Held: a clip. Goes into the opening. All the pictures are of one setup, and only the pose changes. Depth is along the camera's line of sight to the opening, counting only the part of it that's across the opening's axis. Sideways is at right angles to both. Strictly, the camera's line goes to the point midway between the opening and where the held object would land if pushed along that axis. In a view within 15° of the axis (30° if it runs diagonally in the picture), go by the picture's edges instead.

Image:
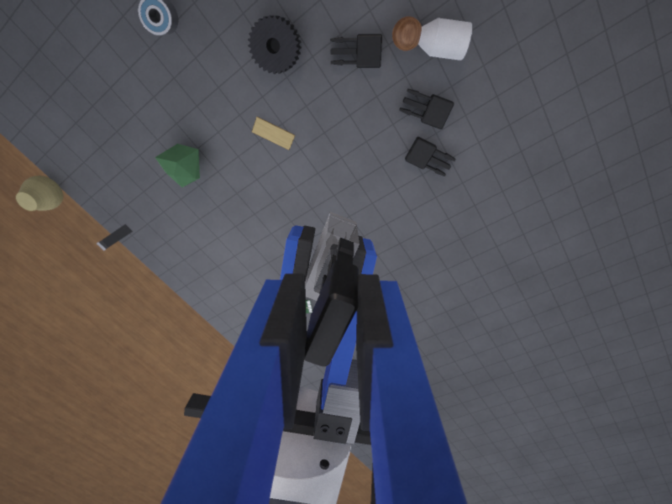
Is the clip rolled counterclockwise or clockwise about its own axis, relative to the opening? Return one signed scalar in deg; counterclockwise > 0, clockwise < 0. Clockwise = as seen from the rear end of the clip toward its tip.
0
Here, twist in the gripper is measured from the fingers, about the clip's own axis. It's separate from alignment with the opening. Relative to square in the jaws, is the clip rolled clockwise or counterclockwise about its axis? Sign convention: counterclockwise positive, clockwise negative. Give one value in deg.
-21
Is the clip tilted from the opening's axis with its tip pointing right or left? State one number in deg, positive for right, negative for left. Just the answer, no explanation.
2
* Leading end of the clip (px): (337,261)
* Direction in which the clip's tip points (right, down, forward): [0.06, -0.44, 0.90]

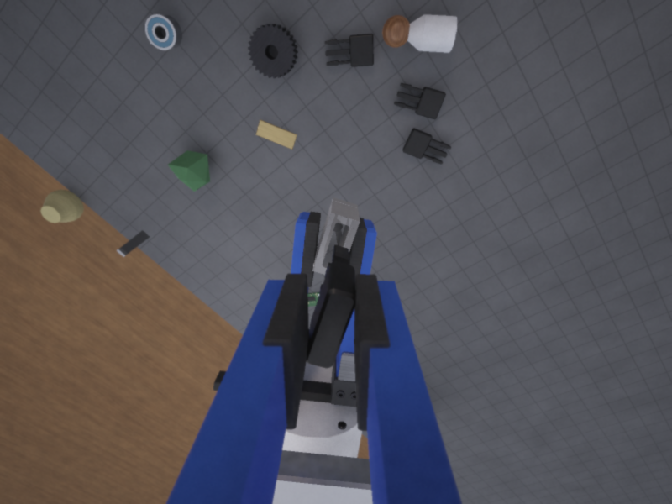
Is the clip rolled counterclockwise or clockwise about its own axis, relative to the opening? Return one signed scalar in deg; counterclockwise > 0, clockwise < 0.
0
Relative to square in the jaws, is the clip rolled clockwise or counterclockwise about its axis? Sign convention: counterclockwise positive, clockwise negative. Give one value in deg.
-17
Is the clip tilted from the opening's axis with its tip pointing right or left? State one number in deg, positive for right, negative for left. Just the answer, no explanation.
0
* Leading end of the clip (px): (334,268)
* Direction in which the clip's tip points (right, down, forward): [0.02, -0.35, 0.94]

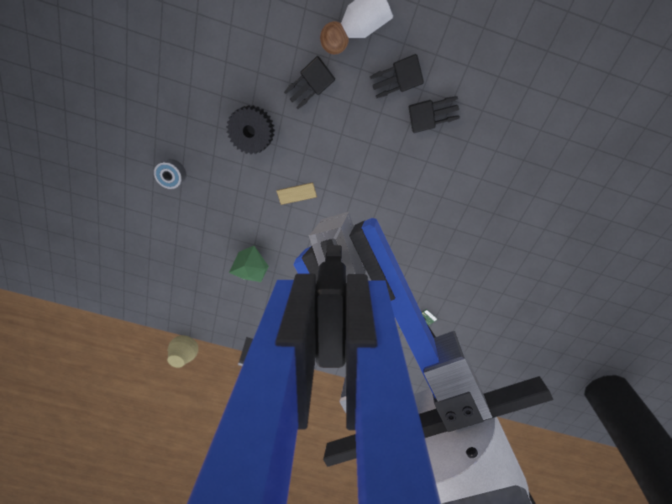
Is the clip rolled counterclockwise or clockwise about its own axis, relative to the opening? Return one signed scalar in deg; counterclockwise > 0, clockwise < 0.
-17
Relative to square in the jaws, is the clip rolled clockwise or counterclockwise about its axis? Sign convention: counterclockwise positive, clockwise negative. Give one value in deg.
0
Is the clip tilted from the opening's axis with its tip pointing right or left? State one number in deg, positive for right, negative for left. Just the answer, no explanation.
-7
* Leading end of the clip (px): (334,268)
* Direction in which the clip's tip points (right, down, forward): [0.02, -0.35, 0.94]

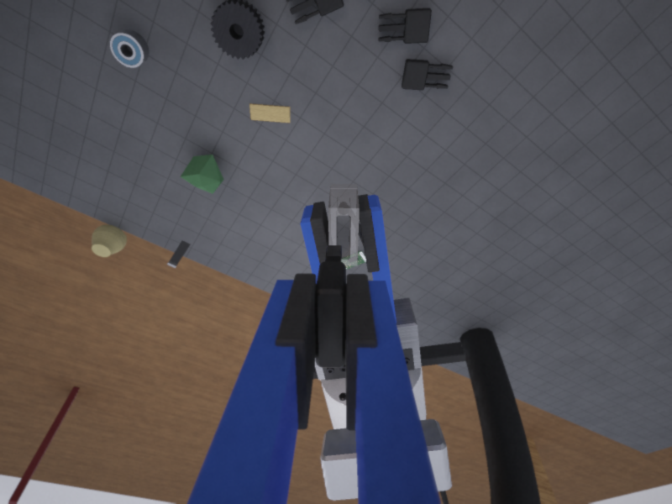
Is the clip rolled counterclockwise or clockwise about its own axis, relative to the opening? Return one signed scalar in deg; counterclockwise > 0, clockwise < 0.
0
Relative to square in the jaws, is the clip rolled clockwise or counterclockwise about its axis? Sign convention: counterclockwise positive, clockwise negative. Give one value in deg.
0
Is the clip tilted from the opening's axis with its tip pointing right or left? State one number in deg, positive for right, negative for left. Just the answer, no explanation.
0
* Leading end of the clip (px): (334,268)
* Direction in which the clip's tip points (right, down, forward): [0.02, -0.35, 0.94]

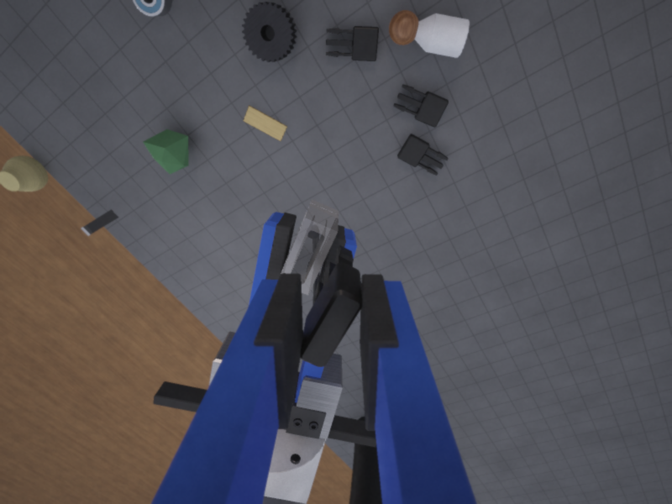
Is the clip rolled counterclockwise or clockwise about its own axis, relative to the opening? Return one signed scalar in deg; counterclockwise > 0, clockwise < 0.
-4
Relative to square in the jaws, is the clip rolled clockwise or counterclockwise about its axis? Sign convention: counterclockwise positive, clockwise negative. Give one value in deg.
-27
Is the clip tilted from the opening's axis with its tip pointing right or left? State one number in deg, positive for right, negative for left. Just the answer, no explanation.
0
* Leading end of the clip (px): (334,268)
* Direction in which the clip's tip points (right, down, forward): [0.02, -0.35, 0.94]

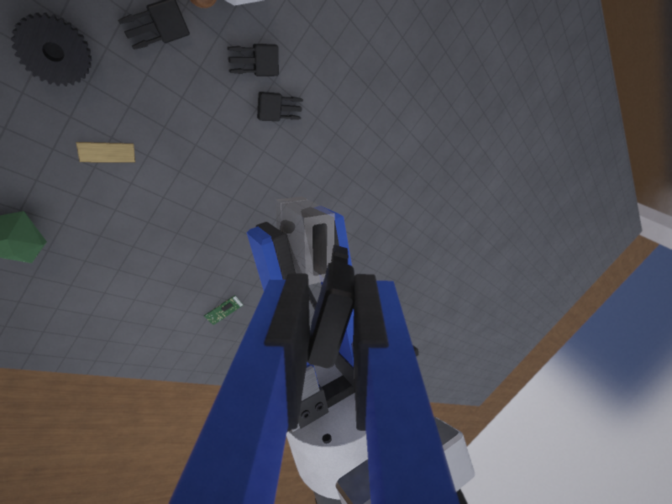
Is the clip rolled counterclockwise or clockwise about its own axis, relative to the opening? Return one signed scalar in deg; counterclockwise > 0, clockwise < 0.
-15
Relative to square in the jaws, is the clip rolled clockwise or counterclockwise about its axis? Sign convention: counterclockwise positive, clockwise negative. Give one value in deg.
-15
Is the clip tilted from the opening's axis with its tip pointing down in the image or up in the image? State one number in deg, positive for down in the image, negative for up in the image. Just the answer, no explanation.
-19
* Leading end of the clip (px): (334,268)
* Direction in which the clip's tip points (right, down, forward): [0.02, -0.35, 0.94]
